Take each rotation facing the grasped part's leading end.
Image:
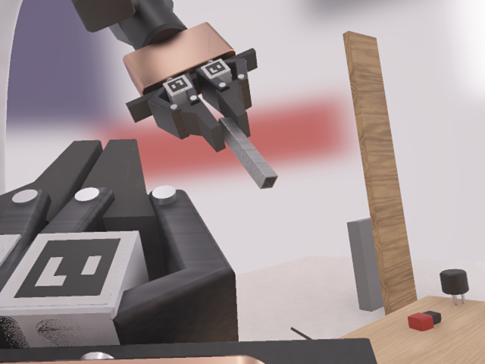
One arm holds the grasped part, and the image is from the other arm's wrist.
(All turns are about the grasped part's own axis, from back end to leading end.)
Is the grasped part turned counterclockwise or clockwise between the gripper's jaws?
clockwise
